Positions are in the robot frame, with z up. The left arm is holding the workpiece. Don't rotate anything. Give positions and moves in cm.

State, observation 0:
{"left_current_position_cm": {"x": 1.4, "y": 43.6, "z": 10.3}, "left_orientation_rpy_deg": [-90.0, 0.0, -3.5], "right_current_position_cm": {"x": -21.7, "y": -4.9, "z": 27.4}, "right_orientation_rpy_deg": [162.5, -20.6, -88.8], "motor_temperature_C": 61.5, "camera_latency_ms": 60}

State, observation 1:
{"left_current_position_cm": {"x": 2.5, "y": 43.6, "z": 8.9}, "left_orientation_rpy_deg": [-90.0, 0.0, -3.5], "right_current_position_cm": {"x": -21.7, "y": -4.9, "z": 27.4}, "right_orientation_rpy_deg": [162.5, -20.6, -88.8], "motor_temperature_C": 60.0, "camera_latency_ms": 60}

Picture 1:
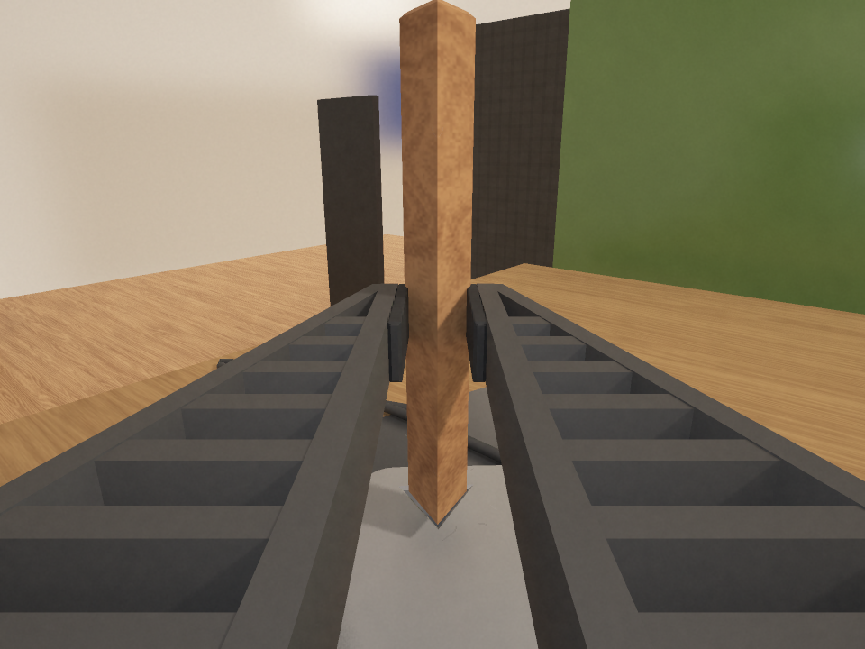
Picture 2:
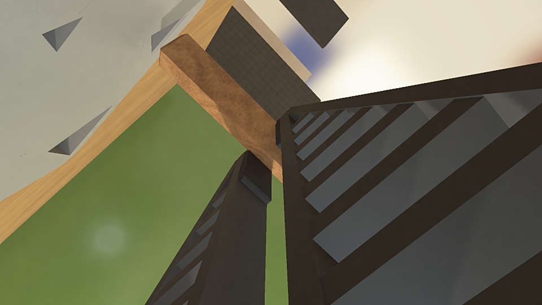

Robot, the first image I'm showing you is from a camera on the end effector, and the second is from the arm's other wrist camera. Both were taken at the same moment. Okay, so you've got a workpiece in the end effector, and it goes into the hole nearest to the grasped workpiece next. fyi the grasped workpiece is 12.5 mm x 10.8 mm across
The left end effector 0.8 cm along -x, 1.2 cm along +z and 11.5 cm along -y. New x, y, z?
{"x": 1.7, "y": 32.1, "z": 10.1}
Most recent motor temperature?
60.0 C
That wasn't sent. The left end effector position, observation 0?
{"x": 1.4, "y": 43.6, "z": 10.3}
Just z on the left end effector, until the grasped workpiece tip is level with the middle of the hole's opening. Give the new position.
{"x": 2.5, "y": 43.6, "z": 8.5}
